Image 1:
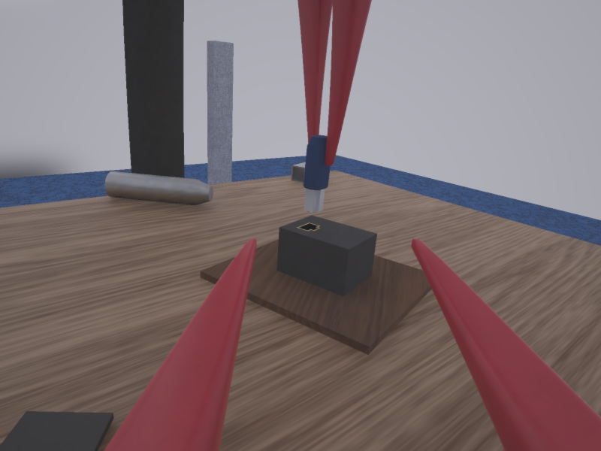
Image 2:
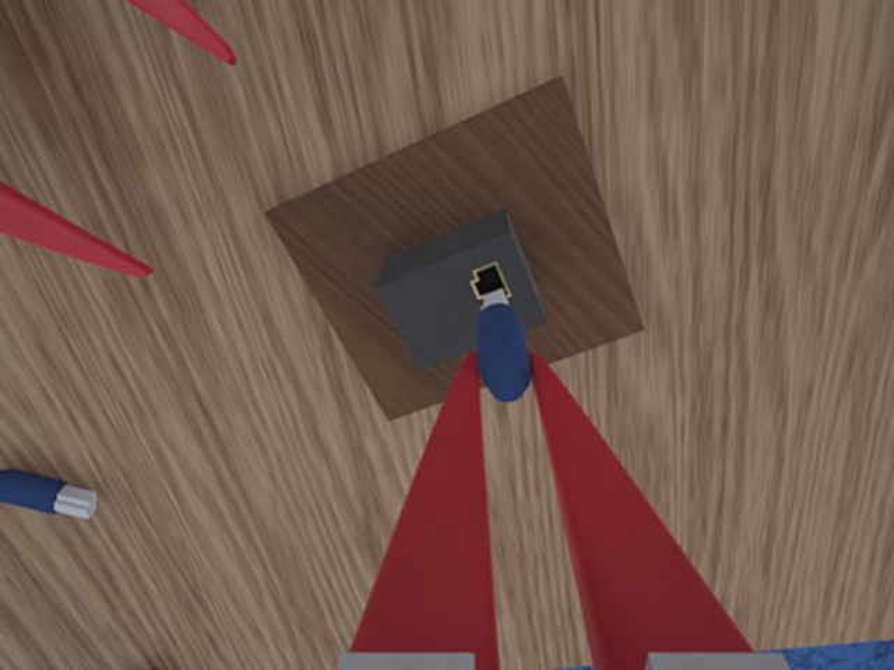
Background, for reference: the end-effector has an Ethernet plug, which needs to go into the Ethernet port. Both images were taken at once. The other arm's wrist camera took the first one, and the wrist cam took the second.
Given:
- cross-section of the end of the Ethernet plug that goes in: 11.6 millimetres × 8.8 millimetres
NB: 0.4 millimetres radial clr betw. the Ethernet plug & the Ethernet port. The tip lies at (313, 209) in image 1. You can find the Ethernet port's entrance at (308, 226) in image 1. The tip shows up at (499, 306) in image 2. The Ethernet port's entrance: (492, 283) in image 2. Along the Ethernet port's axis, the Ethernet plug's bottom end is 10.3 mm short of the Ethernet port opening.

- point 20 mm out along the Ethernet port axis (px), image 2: (494, 308)
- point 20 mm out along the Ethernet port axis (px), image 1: (311, 196)
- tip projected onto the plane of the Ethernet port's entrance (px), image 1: (311, 225)
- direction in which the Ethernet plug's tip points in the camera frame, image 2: [0.04, -0.47, 0.88]
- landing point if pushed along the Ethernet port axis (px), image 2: (498, 294)
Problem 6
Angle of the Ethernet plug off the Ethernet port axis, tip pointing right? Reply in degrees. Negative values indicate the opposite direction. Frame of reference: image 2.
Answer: 1
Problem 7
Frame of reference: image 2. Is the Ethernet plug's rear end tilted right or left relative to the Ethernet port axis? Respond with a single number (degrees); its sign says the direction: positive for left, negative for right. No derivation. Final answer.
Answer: 1
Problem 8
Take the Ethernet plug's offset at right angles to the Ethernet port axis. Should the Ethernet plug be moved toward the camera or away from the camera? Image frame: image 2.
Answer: toward the camera
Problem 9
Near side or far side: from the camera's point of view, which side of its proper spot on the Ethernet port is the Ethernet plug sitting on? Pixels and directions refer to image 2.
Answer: Far side
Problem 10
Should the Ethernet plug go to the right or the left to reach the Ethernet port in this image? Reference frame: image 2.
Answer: The left
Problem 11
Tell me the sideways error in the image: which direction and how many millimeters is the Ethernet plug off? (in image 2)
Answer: Right, 2 mm
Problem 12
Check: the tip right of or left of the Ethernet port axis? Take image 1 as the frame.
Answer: right
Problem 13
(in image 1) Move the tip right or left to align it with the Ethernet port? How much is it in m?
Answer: left, 0.002 m
